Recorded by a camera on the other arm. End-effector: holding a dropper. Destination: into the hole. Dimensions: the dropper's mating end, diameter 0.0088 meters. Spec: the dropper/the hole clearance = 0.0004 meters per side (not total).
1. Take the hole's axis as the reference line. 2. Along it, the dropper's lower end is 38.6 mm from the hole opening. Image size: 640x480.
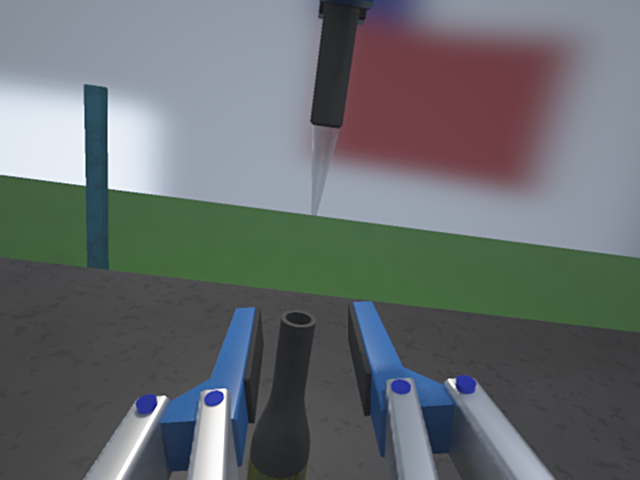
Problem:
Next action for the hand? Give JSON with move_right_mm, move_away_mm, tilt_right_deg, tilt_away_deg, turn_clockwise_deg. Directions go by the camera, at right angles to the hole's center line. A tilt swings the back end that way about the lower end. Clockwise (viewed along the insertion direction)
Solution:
{"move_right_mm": -0.2, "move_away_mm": -0.1, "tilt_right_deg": 0, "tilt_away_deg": 0, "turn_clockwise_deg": 0}

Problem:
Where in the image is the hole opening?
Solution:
(298, 318)

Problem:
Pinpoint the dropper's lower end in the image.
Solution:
(313, 215)

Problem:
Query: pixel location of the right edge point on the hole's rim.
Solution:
(311, 320)

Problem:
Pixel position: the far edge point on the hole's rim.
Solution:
(299, 312)

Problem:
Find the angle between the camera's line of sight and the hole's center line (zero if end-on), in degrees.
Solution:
63 degrees

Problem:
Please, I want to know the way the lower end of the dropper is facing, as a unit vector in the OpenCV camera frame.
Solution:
[-0.13, 0.95, 0.28]

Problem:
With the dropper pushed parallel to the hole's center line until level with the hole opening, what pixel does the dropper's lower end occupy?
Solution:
(299, 318)

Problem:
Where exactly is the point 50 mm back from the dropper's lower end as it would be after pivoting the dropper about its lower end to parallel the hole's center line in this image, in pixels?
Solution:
(336, 56)
